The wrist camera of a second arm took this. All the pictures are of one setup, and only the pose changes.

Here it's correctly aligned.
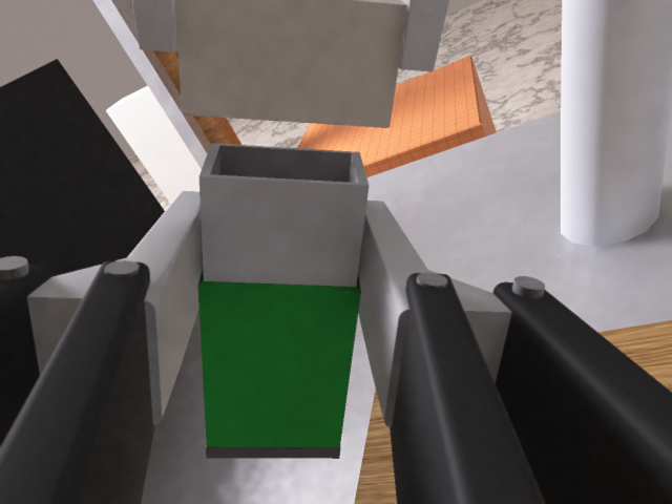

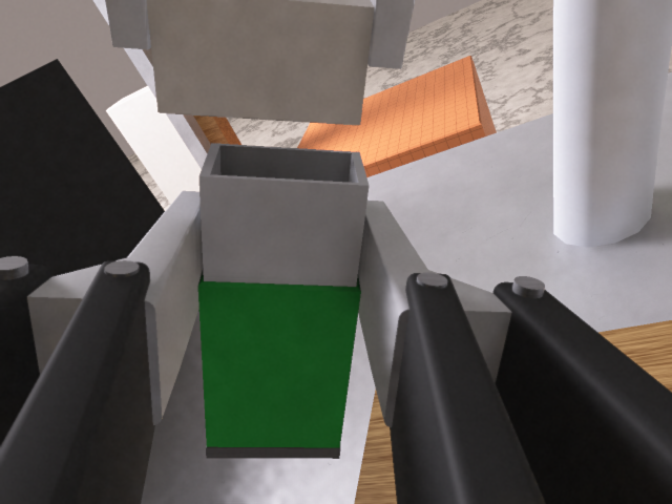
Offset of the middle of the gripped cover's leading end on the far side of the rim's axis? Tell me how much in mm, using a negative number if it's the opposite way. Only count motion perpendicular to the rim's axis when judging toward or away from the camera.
3.5
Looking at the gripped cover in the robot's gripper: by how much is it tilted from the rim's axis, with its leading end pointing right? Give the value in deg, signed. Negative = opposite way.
0
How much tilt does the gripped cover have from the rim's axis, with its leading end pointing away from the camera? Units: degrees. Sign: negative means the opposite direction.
3
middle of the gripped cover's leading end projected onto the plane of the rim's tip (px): [263, 155]

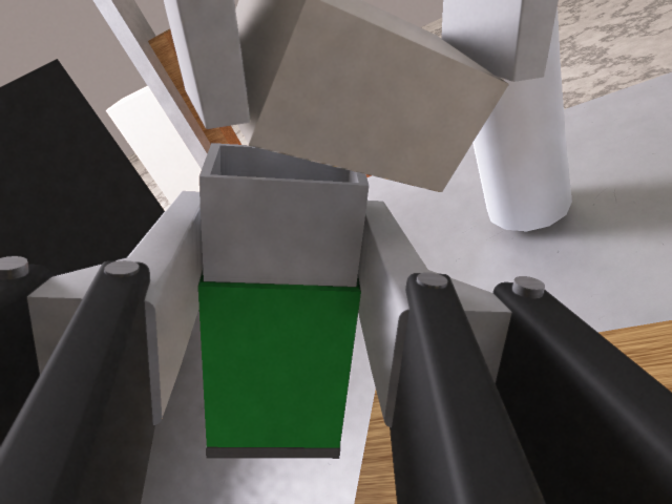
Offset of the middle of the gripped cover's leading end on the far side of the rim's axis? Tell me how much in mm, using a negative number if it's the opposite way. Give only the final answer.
-17.2
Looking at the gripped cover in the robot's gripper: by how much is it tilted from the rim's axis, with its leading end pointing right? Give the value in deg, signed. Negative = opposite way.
-20
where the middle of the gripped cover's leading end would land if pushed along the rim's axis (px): [324, 202]

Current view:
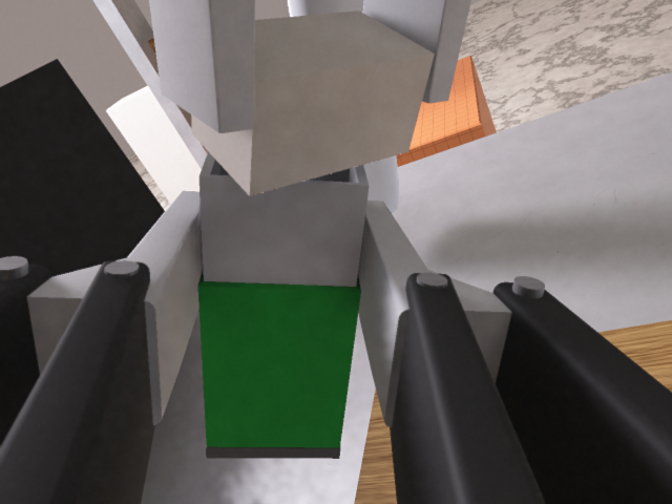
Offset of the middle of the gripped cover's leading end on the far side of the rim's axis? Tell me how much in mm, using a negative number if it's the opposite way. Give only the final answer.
-2.6
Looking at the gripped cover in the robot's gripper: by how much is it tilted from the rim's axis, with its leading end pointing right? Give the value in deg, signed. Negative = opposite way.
-3
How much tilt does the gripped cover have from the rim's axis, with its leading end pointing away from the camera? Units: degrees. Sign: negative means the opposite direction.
10
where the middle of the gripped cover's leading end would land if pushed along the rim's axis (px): [302, 169]

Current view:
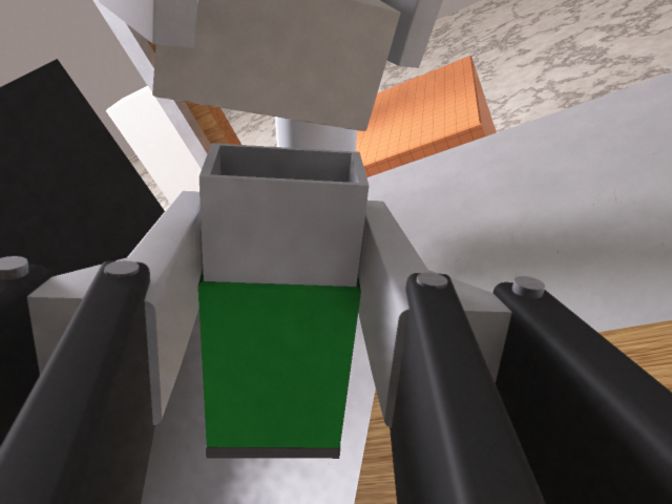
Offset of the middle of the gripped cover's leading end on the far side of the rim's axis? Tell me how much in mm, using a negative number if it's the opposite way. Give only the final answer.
-3.3
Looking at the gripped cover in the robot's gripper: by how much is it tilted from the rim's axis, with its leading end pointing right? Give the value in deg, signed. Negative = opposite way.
-9
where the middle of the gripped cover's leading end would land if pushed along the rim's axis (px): [257, 168]
